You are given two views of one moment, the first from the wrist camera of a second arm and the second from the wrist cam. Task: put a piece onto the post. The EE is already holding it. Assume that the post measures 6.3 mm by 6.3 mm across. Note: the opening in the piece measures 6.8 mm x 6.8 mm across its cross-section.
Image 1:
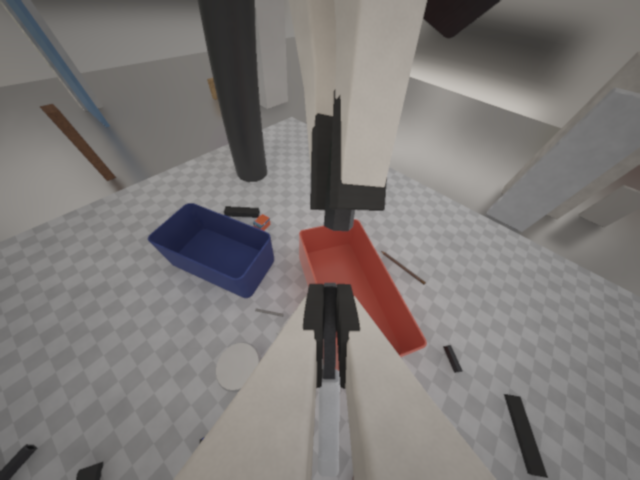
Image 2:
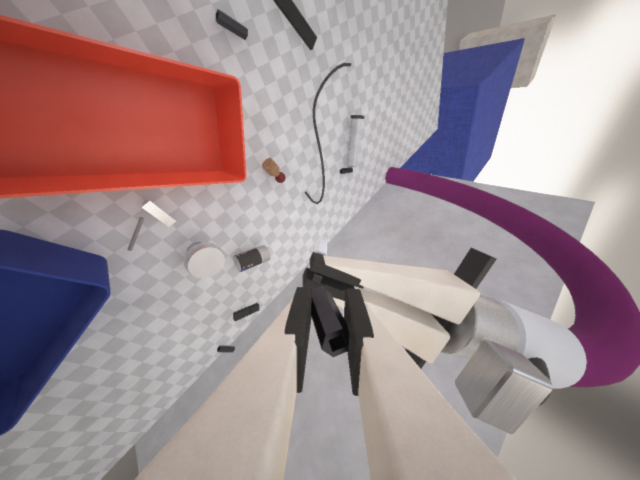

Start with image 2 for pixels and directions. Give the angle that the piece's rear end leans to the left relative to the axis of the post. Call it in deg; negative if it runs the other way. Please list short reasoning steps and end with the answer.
Leading end at [318, 296]
30 mm back along its center line: [333, 332]
If it were straight, that would be at [315, 331]
The difference has a component of 18.3 px to the right
At about 2.28 px/mm, that's 18.3 / 2.28 = 8.0 mm
Its rear end leans asin(8.0 / 30) = 15° that way, so its leading end points to the left
Final answer: -15
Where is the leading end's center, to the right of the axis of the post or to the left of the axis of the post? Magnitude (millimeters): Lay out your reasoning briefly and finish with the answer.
Leading end at [318, 296], post at [316, 279]
Gap along the axis ≈ 28.6 mm
Pushed straight on, it lands at [320, 276]
Its miss has a component of 3.4 px to the right
Scale that way ≈ 1.42 px/mm
Offset = 3.4 / 1.42 = 2.4 mm
Final answer: right, 2.4 mm
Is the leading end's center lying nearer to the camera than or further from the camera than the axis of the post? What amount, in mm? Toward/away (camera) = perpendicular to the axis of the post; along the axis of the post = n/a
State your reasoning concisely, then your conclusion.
Image 2: leading end at [318, 296], post at [316, 279]
Image 1: leading end at [338, 227], post at [330, 284]
Let g be the gap along the axis, d the offset away from image 2's camera, and s the offset to the right in image 2
s ≈ 2.4 mm
In image 2 it looks 9.5 mm out along the axis: 0.43 g + 0.9 d - 0.02 s = 9.5
In image 1 it looks 26.7 mm out along the axis: 0.95 g - 0.1 d - 0.3 s = 26.7
Solving: g = 28.5 mm, d = -3.0 mm
Final answer: nearer, 3.0 mm
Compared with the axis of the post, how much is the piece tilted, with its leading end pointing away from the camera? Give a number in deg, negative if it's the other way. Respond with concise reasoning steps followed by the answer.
Leading end at [318, 296]
30 mm back along its center line: [333, 332]
If it were straight, that would be at [315, 331]
The difference has a component of 0.0 px further from the camera
At about 1.95 px/mm, that's 0.0 / 1.95 = 0.0 mm
Its rear end leans asin(0.0 / 30) = 0° that way
Final answer: 0
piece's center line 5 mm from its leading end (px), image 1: [339, 216]
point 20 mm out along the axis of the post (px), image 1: [330, 244]
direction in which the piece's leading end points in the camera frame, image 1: [-0.07, 0.93, 0.37]
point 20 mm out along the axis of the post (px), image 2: [314, 293]
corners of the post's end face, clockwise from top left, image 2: [314, 273], [322, 277], [319, 284], [310, 281]
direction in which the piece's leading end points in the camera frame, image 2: [-0.22, -0.27, 0.94]
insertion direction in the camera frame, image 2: [0.04, -0.25, 0.97]
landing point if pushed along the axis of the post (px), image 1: [337, 285]
